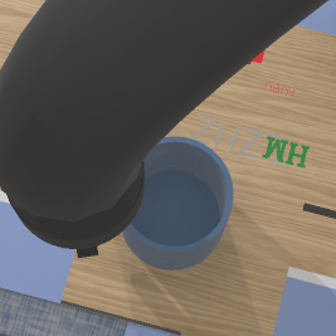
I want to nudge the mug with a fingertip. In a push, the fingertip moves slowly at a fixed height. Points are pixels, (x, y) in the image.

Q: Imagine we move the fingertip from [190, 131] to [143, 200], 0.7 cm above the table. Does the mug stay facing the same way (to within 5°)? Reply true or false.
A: false
